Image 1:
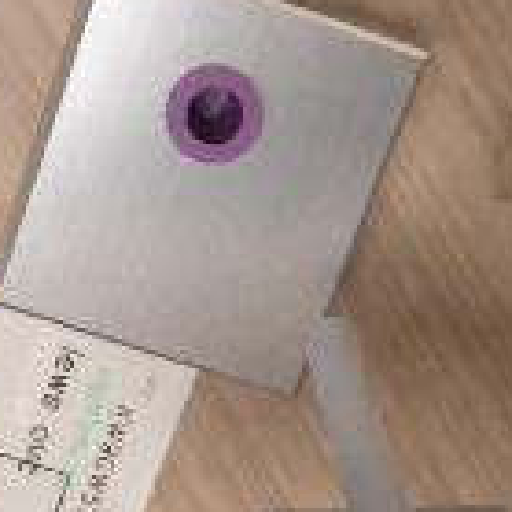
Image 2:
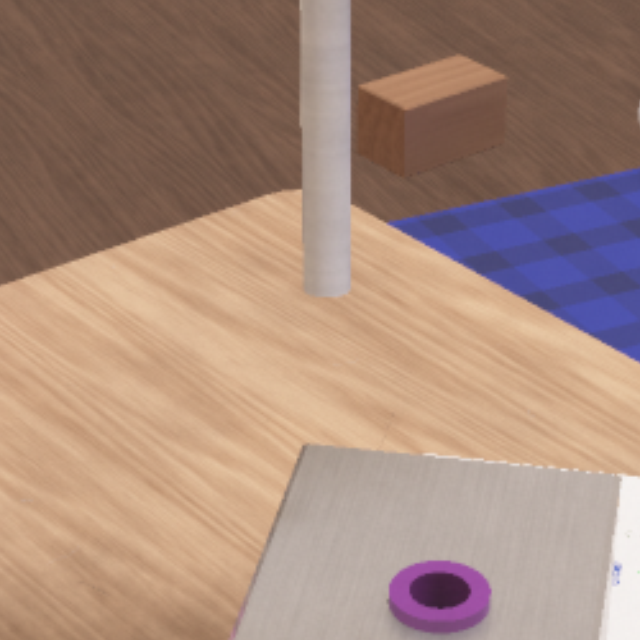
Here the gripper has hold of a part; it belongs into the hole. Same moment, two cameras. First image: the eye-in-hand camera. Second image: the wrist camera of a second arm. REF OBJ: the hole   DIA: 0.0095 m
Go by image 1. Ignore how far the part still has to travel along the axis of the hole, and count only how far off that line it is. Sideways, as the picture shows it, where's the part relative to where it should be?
Too far right
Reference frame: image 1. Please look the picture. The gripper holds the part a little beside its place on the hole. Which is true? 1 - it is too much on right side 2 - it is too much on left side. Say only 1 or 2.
1
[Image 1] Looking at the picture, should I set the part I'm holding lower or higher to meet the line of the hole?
higher
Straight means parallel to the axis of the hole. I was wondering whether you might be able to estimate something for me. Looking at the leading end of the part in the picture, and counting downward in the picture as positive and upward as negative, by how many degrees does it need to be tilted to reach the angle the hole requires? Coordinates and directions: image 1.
+7.5°
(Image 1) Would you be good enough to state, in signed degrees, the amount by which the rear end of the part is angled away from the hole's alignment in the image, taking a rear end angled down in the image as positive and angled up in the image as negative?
+7.5°
